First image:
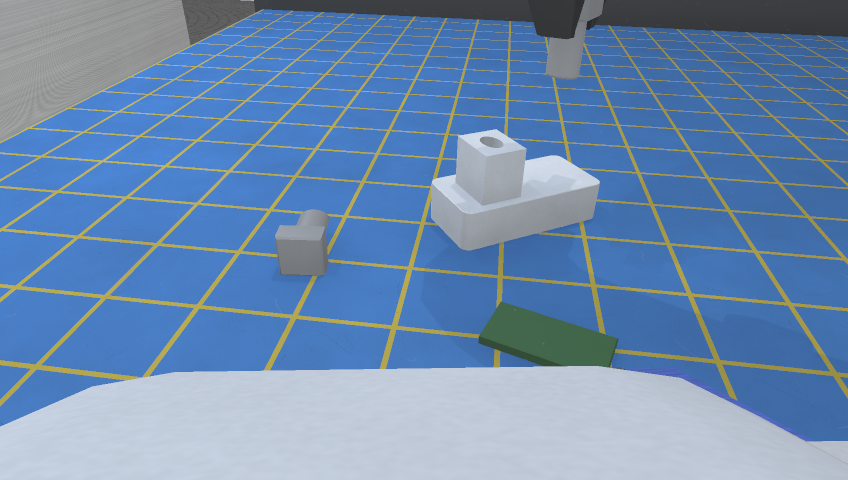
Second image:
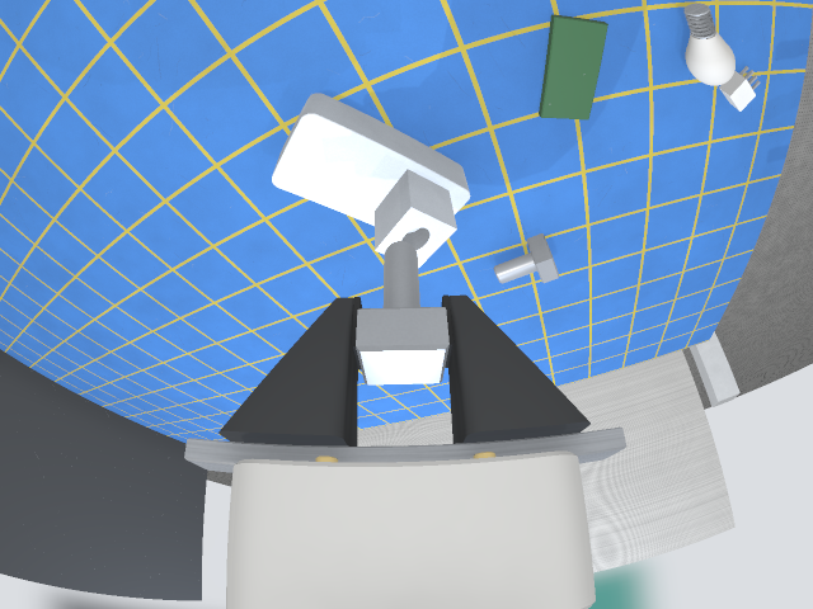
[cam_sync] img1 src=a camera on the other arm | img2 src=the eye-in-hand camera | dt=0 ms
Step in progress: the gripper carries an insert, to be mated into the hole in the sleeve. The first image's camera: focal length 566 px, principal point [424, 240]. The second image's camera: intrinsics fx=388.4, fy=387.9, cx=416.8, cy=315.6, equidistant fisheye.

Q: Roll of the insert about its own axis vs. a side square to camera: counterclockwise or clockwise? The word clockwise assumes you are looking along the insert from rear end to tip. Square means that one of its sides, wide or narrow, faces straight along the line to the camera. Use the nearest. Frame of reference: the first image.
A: clockwise

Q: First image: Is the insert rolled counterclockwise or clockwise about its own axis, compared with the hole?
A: counterclockwise

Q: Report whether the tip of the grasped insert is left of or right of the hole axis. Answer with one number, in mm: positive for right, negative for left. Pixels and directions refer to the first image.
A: 31.8

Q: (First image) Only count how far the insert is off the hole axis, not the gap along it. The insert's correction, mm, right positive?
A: -31.8 mm

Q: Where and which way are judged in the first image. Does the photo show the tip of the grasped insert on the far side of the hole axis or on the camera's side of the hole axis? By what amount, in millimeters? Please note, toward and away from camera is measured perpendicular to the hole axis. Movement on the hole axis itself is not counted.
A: camera's side, 3.2 mm

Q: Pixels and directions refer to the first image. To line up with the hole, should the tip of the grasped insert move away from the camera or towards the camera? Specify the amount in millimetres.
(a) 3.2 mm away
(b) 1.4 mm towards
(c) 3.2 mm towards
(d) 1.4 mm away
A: a

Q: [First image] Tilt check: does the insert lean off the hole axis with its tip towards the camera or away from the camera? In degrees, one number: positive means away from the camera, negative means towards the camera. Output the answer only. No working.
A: -2
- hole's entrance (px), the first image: [491, 142]
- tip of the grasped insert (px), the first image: [561, 76]
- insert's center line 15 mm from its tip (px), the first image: [566, 45]
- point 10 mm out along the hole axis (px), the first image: [493, 124]
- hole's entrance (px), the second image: [415, 239]
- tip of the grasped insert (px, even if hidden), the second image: [400, 256]
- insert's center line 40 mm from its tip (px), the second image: [403, 367]
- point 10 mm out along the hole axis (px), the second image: [416, 255]
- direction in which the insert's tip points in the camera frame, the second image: [-0.04, -0.84, 0.55]
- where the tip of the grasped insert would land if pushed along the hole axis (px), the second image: [396, 186]
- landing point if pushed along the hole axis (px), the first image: [550, 149]

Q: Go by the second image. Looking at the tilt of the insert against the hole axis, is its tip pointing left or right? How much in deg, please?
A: right, 2°

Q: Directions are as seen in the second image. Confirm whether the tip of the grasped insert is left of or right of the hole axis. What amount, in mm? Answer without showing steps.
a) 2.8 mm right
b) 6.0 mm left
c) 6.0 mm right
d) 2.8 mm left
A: b
